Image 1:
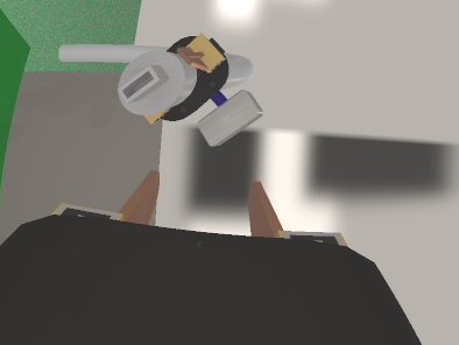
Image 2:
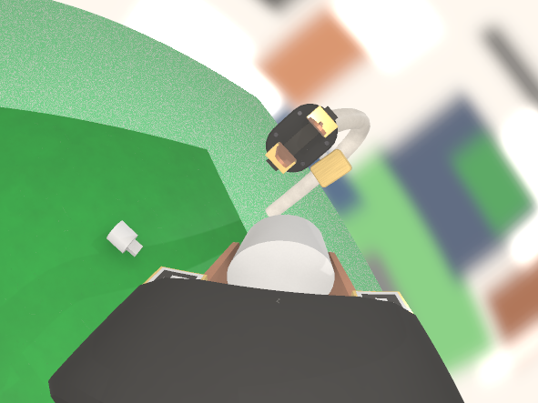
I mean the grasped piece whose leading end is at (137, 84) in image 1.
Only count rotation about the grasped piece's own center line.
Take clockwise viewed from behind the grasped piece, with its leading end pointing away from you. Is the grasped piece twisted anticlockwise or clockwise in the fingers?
Anticlockwise

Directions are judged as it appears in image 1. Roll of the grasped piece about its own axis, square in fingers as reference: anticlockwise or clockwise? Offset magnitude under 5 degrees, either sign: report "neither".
Clockwise
